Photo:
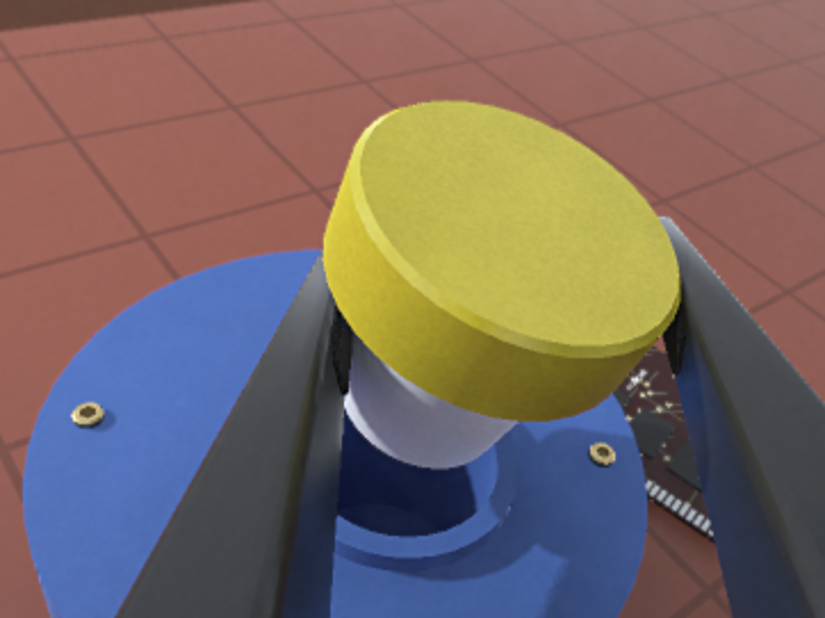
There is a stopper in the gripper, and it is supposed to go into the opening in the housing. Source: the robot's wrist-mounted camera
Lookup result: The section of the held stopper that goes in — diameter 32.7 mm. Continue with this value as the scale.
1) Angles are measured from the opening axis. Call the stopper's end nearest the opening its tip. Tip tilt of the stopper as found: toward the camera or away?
As found, the tip is tilted 3° away from the camera.
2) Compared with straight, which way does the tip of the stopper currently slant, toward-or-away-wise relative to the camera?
Away from the camera
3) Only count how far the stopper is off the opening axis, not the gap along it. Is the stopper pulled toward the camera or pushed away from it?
pushed
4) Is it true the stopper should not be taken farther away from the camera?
Yes
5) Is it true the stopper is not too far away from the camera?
No
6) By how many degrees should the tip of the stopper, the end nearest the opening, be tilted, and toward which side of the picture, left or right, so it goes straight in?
12° to the right
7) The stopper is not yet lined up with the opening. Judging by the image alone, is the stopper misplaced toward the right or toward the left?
Toward the right
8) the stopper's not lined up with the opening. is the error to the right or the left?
to the right
